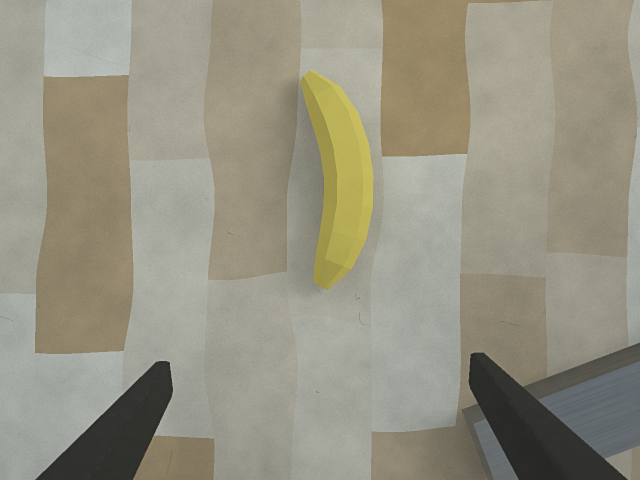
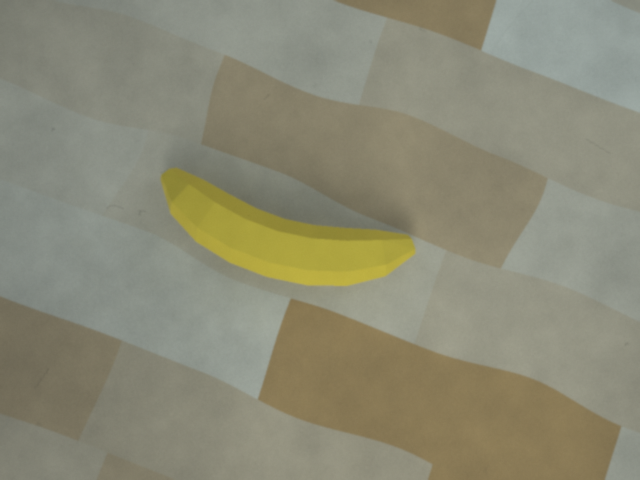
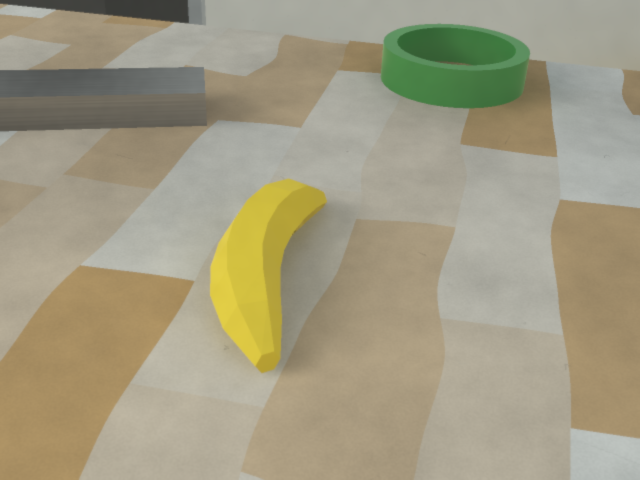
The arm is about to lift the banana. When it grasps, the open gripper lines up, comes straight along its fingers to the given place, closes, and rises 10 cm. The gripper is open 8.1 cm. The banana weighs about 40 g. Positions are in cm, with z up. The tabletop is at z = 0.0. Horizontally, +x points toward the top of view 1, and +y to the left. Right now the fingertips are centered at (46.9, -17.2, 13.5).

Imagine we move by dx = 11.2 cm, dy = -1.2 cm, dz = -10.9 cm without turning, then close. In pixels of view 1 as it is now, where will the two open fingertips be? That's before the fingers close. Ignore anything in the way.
(263, 89) and (423, 86)

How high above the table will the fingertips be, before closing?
2.6 cm

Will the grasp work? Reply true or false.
false

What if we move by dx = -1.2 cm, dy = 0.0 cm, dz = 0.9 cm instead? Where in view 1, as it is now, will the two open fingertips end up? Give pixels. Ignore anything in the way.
(160, 432) and (480, 423)

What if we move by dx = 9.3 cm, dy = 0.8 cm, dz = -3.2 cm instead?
(177, 75) and (415, 70)

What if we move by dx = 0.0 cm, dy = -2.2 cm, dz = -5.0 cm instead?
(270, 335) and (483, 330)

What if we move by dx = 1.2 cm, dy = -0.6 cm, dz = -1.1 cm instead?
(205, 324) and (479, 317)

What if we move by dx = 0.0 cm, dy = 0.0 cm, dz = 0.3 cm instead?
(167, 380) and (473, 371)
